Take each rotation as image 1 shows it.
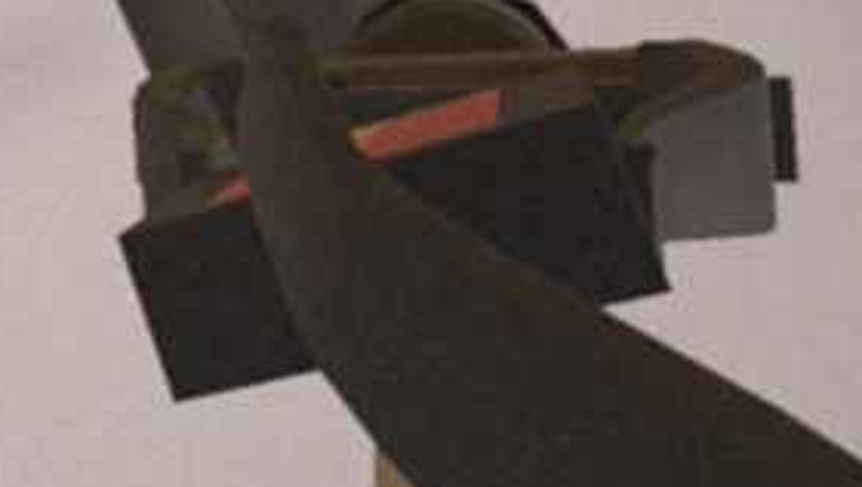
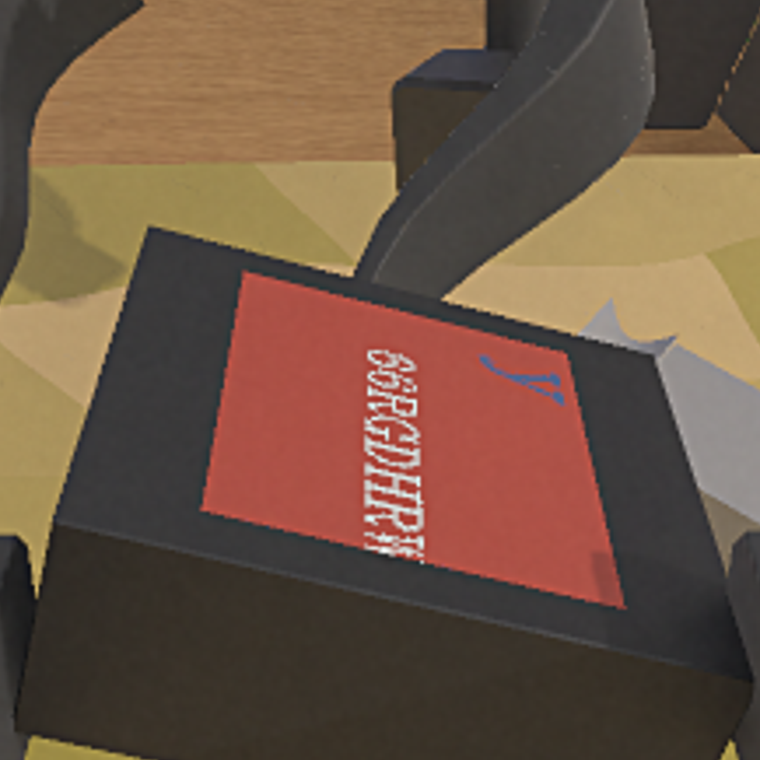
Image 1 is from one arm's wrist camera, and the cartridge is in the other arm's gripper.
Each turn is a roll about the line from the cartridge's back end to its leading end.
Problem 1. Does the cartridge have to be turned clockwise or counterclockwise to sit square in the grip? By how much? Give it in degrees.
16 degrees clockwise
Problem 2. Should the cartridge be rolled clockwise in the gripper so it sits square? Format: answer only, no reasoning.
yes
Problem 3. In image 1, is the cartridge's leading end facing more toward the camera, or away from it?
toward
